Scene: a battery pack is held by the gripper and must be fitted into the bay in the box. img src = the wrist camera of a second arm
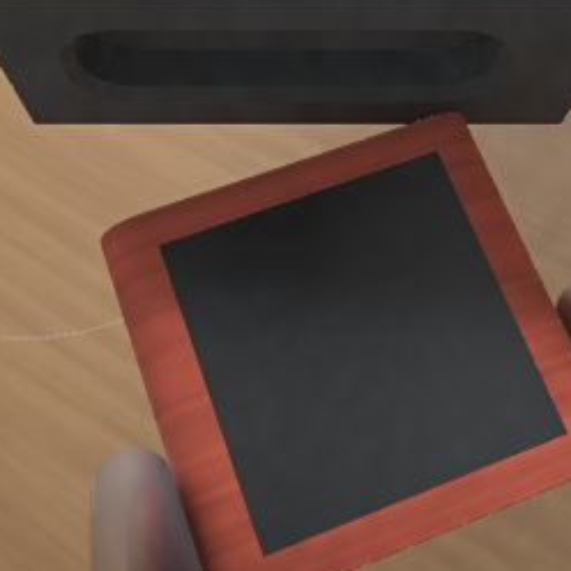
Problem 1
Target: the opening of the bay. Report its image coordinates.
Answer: (286, 68)

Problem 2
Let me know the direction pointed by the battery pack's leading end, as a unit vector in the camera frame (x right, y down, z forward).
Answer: [-0.35, -0.87, 0.35]

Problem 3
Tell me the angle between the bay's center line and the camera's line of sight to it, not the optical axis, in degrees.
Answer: 61.9°

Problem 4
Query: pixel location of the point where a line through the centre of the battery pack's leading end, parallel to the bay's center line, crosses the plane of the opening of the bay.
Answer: (287, 109)

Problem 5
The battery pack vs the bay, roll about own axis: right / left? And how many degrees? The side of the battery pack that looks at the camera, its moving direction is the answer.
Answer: right, 2.2°

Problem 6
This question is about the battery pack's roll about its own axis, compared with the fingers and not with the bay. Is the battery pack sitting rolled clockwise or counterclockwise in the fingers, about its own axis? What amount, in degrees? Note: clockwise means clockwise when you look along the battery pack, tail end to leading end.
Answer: 0.0°

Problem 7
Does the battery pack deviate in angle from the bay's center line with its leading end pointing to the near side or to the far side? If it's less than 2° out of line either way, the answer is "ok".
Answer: ok

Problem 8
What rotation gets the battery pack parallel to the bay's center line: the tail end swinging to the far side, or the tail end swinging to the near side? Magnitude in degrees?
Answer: near side, 1.0°

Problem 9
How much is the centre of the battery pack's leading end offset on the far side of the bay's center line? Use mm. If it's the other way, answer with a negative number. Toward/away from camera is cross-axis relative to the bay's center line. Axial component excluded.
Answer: 12.8

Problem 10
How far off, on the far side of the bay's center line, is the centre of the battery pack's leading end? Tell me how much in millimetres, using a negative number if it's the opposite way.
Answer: 12.8
